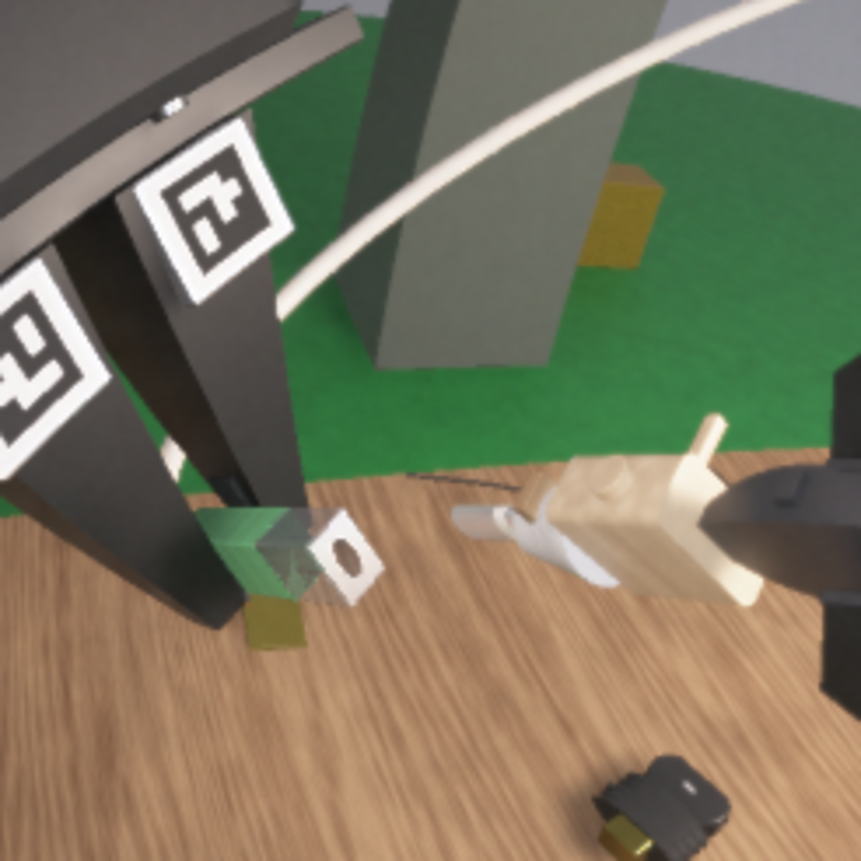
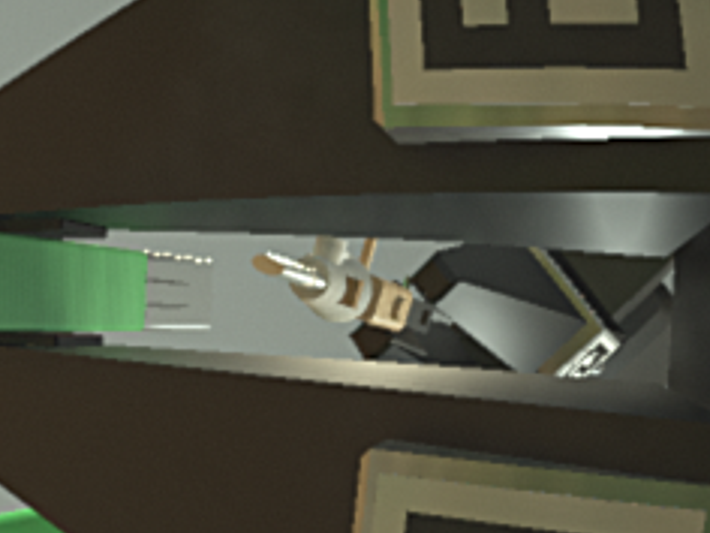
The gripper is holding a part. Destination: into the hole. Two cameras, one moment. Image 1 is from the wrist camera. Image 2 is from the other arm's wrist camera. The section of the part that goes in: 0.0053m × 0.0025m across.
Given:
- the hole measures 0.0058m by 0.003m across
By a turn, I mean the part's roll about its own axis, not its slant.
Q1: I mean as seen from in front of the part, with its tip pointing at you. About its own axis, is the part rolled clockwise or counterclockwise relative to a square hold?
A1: Counterclockwise

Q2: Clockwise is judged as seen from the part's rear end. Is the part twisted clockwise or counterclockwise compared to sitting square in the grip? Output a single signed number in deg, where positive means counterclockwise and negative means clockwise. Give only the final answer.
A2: -31

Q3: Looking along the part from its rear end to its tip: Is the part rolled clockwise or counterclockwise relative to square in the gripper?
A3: Clockwise

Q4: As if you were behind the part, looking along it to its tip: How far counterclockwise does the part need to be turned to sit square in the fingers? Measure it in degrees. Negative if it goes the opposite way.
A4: 31
